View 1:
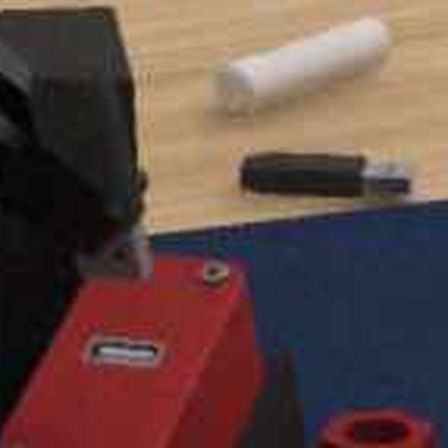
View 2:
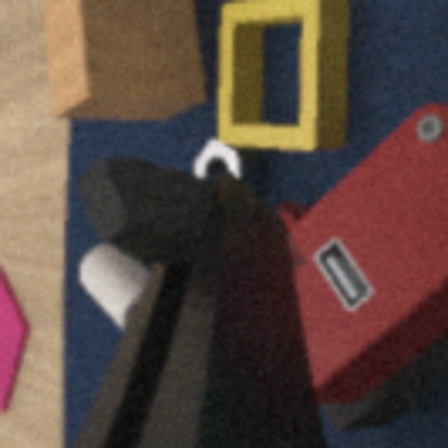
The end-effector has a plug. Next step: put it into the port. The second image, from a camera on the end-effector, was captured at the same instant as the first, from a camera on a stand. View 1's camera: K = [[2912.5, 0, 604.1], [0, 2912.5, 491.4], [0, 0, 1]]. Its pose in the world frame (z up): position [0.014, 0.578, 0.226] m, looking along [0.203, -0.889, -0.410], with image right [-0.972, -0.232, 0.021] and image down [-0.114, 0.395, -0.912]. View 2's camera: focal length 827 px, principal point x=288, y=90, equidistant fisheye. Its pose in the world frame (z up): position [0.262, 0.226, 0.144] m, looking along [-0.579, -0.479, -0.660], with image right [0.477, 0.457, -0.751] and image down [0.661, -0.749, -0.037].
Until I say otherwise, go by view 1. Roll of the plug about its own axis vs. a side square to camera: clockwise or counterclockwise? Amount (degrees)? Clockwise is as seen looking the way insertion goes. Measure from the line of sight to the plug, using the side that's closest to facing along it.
32° clockwise
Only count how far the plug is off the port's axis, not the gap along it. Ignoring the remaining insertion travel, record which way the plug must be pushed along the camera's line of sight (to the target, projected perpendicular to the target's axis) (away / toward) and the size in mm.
Away, 3.0 mm
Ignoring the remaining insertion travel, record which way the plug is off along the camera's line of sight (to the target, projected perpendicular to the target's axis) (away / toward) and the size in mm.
Toward, 3.0 mm
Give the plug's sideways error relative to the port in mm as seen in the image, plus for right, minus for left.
+2.0 mm
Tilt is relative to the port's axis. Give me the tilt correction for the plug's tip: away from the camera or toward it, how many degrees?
Away from the camera, 2°
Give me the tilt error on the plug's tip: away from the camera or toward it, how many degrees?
Toward the camera, 2°
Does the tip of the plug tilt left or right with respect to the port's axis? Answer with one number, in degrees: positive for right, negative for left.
+1
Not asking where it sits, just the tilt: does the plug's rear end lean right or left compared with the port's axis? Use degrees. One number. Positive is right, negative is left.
-1
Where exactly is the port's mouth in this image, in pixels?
x=123, y=352
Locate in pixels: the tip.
x=117, y=272
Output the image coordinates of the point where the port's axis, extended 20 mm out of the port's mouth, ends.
x=103, y=264
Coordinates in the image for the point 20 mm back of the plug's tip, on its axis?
x=93, y=177
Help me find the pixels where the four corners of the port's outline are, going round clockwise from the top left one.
x=95, y=338, x=162, y=346, x=152, y=365, x=84, y=358
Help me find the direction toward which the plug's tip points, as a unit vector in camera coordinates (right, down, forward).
[0.09, 0.73, 0.68]
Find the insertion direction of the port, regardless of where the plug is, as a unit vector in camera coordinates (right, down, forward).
[0.06, 0.72, 0.69]
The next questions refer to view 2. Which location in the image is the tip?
x=281, y=239
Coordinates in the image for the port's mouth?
x=343, y=274
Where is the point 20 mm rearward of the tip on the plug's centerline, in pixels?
x=206, y=223
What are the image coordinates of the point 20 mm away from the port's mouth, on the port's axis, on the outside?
x=283, y=260
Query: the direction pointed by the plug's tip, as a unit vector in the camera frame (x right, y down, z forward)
[0.54, 0.26, 0.80]
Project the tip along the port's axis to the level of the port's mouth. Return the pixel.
x=341, y=255
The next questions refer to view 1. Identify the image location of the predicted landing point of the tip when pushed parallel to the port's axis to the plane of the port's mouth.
x=137, y=360
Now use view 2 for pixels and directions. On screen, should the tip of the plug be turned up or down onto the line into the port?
down
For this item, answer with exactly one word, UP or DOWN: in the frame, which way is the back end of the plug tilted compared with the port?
DOWN
